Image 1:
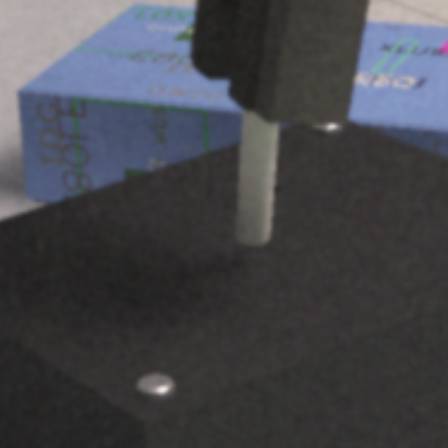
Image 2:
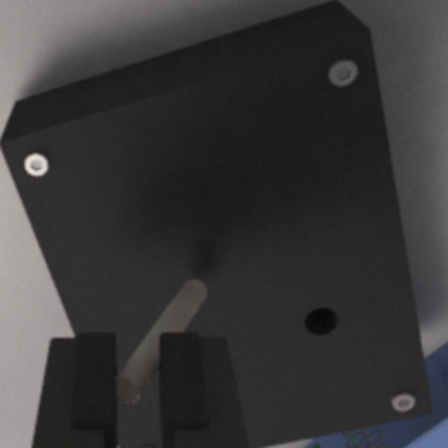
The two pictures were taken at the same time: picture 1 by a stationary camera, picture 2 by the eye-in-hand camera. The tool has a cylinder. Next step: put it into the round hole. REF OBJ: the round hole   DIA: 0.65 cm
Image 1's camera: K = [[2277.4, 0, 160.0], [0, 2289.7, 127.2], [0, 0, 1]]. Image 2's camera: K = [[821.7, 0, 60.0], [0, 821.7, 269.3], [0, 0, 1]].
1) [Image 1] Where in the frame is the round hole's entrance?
(256, 190)
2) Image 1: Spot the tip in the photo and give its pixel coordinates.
(252, 235)
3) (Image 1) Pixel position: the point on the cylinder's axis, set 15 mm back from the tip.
(258, 153)
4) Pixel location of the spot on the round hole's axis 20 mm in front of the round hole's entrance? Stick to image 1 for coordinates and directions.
(250, 62)
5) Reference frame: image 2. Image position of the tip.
(195, 289)
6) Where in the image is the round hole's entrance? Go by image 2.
(321, 321)
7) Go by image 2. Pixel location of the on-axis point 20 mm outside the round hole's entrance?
(344, 383)
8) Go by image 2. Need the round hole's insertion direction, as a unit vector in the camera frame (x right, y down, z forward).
[0.07, -0.49, 0.87]
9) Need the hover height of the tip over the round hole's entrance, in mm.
4.8
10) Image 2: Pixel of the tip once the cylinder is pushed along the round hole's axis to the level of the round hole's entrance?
(193, 277)
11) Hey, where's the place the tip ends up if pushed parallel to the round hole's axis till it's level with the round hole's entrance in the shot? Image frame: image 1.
(254, 267)
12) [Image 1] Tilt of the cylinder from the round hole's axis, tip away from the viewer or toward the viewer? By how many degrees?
21 deg away
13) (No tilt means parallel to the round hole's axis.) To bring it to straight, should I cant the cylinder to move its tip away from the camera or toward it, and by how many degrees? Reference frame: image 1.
Tip toward the camera, 21°
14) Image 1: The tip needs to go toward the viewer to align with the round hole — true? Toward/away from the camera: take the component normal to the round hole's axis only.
no
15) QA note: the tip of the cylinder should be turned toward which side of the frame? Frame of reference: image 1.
Right
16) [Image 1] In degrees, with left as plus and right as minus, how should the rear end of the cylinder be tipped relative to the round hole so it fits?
+5°
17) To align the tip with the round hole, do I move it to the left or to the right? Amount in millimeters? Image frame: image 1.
0.9 mm right
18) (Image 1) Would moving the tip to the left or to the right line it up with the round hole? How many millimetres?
0.9 mm right
